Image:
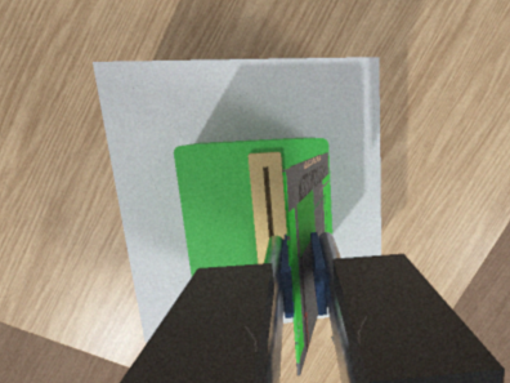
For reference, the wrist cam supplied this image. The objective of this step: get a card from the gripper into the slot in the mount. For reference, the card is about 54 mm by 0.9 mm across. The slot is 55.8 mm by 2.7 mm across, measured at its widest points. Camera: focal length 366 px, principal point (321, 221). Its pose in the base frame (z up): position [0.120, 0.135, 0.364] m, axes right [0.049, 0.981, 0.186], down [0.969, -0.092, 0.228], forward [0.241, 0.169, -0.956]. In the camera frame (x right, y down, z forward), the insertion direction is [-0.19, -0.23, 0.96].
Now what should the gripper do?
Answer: Swing the card's tail end 18 deg to the right, pivoting on its tip. Shift the card 28 mm to the left and 8 mm toward the bottom of the picture. Then guide it straight in.

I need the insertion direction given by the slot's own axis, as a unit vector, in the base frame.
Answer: [0.00, 0.00, -1.00]

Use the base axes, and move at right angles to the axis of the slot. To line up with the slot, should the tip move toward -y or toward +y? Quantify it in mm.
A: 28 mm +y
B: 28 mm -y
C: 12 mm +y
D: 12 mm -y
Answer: B

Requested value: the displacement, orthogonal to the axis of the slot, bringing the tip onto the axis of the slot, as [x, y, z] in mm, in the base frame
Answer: [6.5, -27.9, 0.0]

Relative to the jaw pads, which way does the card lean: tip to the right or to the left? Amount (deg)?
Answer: right, 12 deg
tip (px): (329, 209)
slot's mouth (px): (270, 224)
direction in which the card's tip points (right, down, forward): [0.13, -0.23, 0.96]
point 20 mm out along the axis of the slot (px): (272, 234)
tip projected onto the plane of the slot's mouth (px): (325, 206)
